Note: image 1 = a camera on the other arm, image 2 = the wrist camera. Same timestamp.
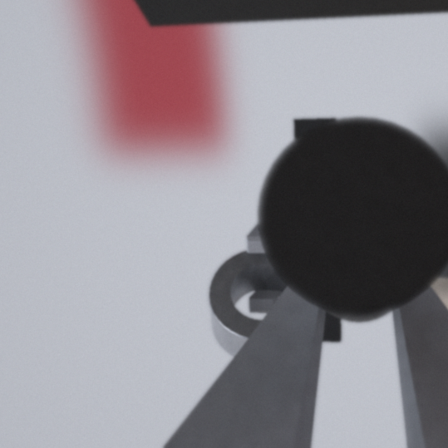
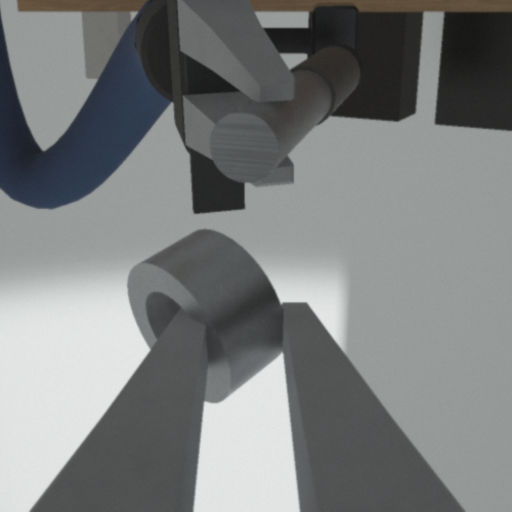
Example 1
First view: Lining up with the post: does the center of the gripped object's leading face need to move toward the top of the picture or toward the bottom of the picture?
down
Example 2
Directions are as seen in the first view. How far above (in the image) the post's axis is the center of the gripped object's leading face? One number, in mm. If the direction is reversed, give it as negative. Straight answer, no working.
1.8
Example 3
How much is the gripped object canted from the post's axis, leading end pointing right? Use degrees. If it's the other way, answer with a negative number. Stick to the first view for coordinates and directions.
9
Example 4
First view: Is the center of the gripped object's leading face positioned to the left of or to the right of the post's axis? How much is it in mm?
left, 33.3 mm
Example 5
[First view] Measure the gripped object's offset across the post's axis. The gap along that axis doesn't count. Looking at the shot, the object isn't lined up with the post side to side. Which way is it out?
Left
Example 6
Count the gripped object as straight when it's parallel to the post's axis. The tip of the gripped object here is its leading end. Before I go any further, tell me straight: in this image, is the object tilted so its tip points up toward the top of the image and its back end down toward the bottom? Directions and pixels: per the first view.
Yes
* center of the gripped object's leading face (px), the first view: (263, 290)
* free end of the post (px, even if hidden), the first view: (359, 292)
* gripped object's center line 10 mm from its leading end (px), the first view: (262, 305)
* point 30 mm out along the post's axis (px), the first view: (359, 298)
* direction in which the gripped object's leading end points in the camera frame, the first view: [0.16, -0.65, -0.74]
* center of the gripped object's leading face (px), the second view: (232, 295)
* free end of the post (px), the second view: (243, 148)
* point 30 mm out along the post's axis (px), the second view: (196, 187)
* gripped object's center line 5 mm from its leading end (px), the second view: (217, 306)
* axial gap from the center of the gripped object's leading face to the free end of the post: 16.1 mm
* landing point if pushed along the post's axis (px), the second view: (252, 267)
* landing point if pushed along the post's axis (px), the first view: (254, 286)
